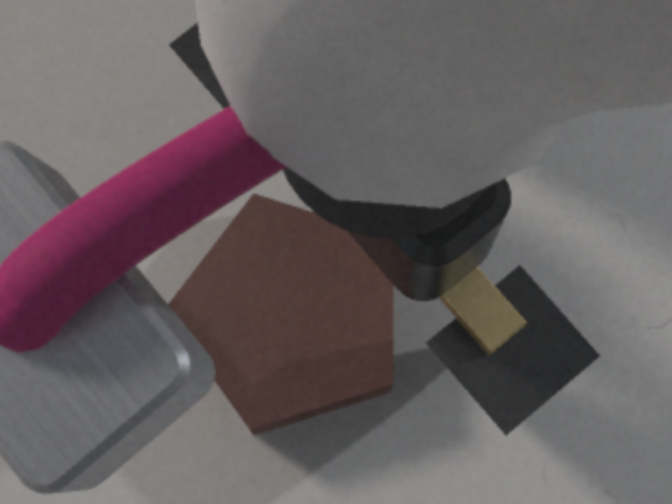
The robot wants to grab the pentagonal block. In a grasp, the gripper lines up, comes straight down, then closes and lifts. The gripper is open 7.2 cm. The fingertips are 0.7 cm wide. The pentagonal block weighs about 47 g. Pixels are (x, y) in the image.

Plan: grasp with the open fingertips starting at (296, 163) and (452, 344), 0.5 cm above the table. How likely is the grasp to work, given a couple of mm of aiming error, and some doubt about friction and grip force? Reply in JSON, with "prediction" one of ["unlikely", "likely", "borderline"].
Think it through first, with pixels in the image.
Way in: clear.
The fingers overlap it by 1.2 cm from their tips.
They meet a corner or a slope.
That's too steep for friction to hold.
Answer: {"prediction": "unlikely"}
